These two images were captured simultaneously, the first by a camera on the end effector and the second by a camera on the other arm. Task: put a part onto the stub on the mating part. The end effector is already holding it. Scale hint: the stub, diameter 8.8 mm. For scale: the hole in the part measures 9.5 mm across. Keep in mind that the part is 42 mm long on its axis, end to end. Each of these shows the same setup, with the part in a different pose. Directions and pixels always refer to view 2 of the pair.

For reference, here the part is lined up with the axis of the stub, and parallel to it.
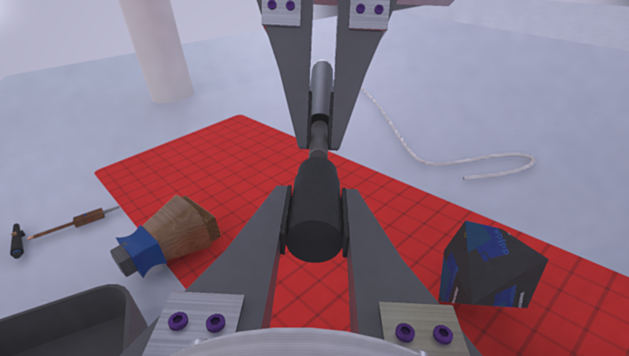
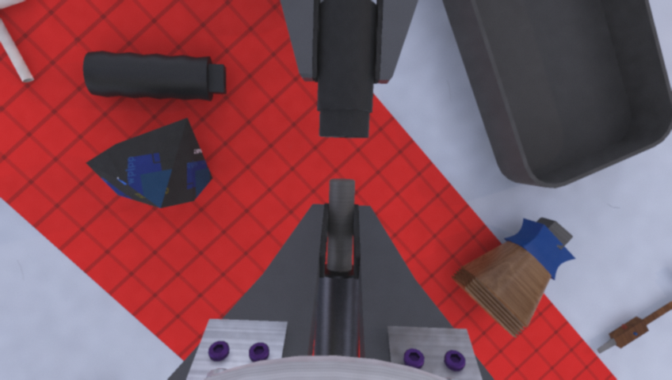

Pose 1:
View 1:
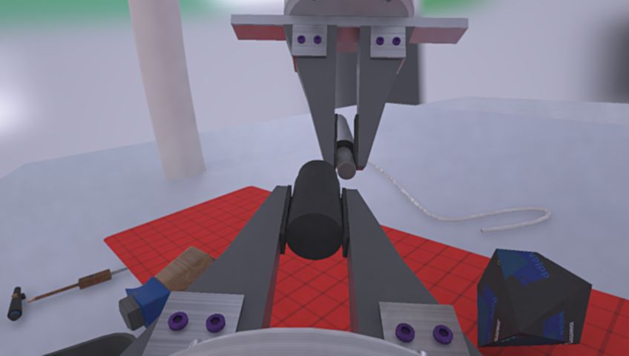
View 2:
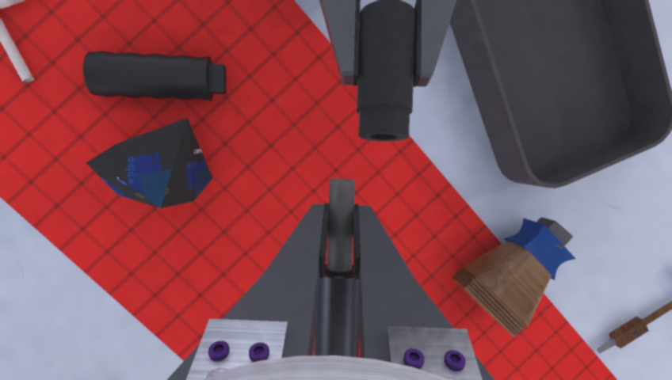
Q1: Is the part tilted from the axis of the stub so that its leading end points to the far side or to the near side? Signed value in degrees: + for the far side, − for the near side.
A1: -10
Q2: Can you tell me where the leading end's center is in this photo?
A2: (383, 137)
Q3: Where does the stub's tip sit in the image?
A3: (342, 179)
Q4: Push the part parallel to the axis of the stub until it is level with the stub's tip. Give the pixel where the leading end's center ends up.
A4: (381, 181)

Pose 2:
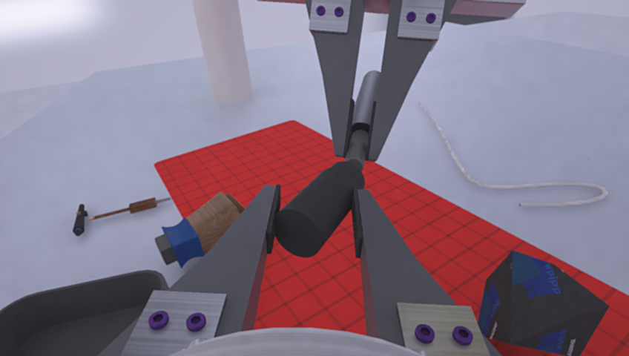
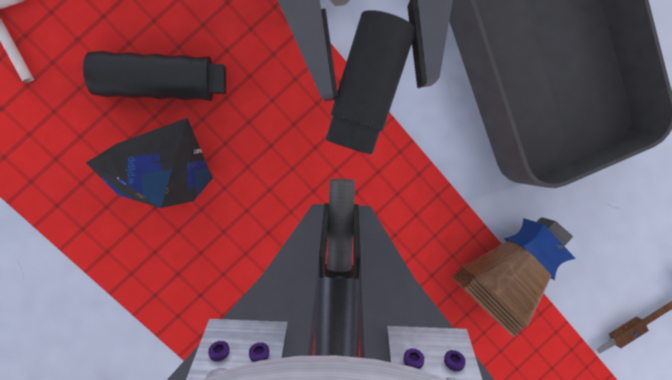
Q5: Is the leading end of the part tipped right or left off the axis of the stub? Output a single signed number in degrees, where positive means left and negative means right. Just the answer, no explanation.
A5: 16
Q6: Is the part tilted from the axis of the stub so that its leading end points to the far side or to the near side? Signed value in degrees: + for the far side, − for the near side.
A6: 2
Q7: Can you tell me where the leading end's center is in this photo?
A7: (348, 147)
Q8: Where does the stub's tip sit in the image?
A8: (342, 179)
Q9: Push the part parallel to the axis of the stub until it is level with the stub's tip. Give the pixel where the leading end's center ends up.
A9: (347, 179)
